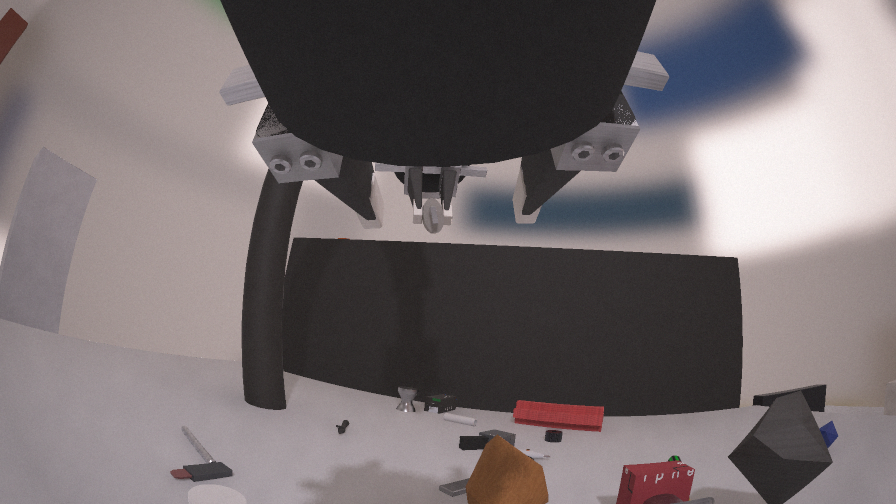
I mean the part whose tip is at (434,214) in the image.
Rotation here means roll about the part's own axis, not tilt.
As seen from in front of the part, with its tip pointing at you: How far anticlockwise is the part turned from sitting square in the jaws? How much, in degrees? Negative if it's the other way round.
12.5
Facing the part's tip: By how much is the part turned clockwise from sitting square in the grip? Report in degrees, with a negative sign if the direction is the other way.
-12.5
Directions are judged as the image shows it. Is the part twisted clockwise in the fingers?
no
